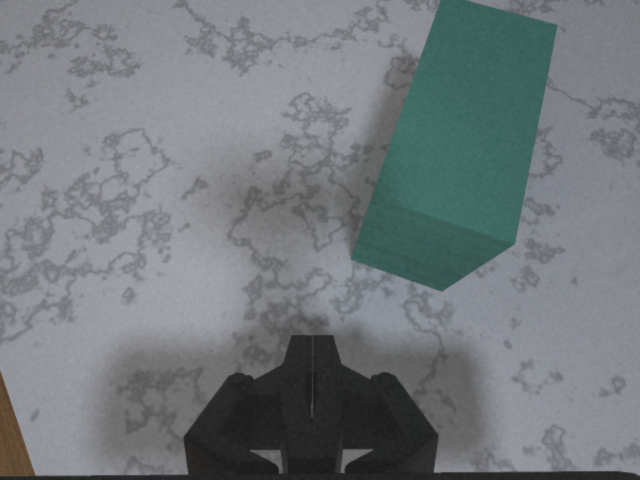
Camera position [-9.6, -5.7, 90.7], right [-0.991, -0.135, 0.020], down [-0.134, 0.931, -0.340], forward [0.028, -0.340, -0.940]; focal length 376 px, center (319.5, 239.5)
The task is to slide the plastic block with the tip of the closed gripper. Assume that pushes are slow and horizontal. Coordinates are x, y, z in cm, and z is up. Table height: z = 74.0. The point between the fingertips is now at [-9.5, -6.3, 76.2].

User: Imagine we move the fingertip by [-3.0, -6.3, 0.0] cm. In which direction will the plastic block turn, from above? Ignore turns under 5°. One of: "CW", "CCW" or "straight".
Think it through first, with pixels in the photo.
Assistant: The push goes from [312, 358] to [403, 215].
In the photo, it goes mostly up.
The center of mass is at [442, 155]. Projected to the push's height, it's at [434, 169].
The push's line passes through the center of mass.
Pushing up, through the center of mass, slides it with almost no turn.
Answer: straight

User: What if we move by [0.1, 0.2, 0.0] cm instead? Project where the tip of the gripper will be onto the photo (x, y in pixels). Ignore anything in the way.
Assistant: [307, 363]
